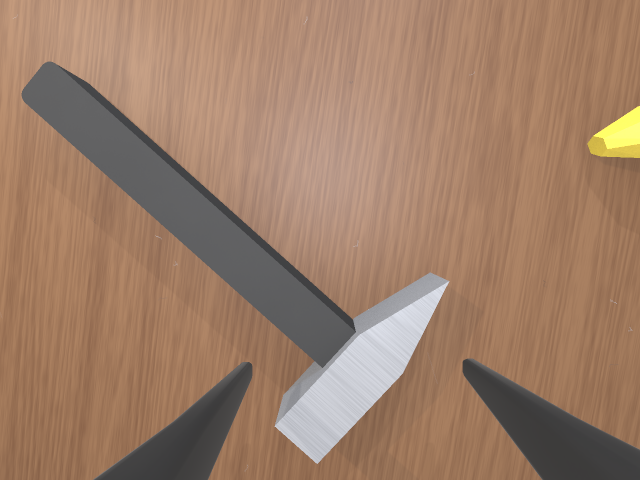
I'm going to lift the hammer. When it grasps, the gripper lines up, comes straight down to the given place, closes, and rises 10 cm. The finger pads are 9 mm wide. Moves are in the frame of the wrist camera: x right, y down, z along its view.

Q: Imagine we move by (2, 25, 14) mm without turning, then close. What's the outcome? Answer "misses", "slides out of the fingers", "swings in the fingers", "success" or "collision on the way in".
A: swings in the fingers

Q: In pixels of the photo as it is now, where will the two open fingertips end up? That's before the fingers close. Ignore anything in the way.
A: (262, 407) and (453, 405)

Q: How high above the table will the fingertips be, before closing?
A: 19 mm
